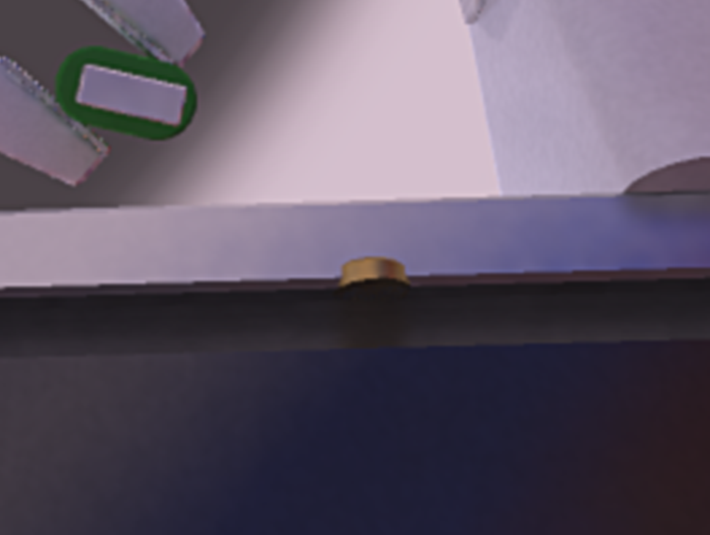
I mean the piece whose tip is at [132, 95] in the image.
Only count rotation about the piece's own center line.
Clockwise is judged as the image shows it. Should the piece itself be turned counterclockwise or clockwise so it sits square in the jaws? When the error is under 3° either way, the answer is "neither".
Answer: clockwise
